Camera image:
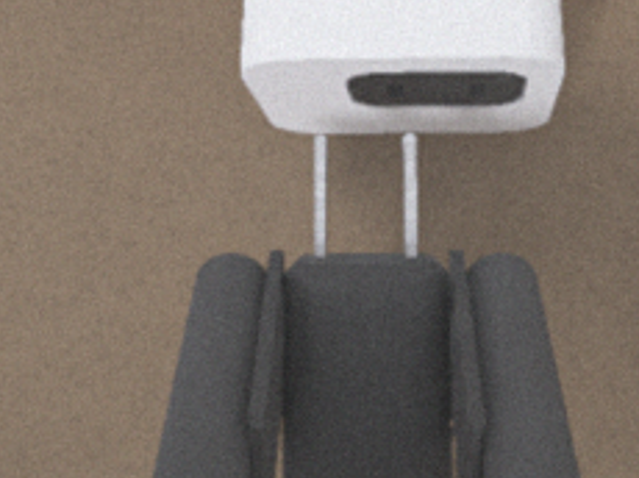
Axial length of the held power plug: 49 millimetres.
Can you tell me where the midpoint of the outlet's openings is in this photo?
(436, 90)

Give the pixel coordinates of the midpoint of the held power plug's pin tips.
(365, 134)

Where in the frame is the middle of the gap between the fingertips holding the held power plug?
(366, 300)

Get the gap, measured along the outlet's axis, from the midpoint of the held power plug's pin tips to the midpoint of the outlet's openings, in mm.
9.7 mm

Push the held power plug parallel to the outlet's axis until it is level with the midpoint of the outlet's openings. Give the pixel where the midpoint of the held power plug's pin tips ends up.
(365, 69)

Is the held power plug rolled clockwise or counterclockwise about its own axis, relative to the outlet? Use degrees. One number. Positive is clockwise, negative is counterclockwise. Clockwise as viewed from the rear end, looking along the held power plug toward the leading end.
4

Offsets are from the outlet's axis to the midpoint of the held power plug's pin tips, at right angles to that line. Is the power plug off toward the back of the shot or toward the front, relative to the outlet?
Toward the front

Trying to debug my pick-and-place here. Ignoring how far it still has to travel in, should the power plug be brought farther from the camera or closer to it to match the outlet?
Farther

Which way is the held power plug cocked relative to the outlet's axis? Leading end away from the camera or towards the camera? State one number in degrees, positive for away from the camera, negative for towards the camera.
-11

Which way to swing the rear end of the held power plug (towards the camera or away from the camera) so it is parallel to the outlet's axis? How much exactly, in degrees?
Towards, 11°
